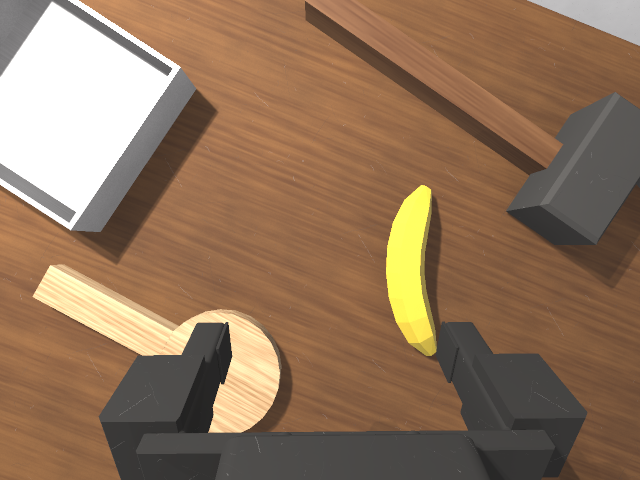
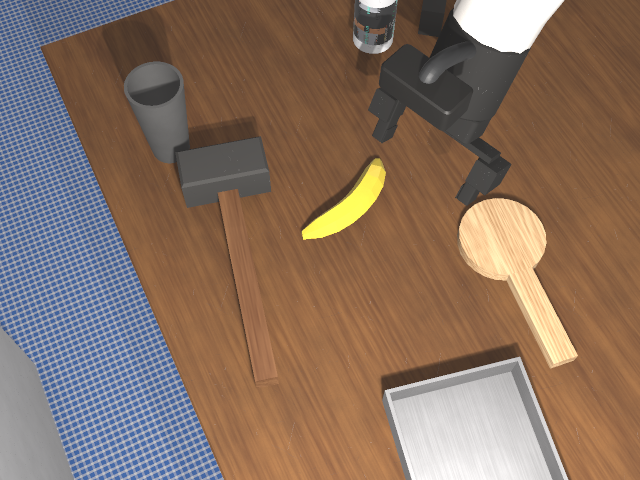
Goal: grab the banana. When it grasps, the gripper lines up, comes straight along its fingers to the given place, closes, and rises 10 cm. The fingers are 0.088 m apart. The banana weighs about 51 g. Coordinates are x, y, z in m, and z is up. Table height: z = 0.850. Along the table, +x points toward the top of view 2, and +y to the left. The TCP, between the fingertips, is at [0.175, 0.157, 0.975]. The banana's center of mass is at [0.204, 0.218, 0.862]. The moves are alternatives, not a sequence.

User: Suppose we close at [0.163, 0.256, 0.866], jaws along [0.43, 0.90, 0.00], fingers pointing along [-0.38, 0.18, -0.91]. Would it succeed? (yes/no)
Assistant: no

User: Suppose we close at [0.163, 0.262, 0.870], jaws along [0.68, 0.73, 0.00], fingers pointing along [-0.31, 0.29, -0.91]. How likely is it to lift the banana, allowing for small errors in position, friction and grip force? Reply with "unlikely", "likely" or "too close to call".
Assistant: unlikely

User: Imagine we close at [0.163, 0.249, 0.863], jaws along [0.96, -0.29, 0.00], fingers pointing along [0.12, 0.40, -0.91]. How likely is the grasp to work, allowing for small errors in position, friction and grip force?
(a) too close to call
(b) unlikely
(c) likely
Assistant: b

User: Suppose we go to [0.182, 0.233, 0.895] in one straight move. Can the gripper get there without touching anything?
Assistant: Yes.

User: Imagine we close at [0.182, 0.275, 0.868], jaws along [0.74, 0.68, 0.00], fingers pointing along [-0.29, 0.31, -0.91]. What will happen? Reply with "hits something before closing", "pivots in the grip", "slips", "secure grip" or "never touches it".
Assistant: hits something before closing

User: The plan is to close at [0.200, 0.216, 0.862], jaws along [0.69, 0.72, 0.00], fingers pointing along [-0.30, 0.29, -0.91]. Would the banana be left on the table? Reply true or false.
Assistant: false

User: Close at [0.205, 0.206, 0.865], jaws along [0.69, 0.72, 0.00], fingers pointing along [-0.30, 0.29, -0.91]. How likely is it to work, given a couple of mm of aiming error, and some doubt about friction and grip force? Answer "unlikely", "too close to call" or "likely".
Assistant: too close to call

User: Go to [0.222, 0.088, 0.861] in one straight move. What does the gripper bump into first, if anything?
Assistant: The paddle

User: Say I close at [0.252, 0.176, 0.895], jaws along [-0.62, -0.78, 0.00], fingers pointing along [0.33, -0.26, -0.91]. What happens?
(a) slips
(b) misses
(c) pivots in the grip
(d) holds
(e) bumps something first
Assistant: b

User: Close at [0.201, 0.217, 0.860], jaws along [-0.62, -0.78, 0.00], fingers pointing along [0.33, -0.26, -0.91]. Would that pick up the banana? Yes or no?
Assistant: Yes

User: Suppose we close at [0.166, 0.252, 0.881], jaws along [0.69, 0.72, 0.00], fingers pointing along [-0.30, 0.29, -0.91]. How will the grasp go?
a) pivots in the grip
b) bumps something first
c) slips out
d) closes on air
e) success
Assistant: d

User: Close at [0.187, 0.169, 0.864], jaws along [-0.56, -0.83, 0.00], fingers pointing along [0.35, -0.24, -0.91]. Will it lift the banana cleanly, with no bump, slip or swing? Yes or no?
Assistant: No

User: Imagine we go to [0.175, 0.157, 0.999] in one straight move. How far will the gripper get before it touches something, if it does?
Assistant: All the way

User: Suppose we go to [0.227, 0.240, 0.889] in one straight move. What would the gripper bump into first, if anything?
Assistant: Nothing
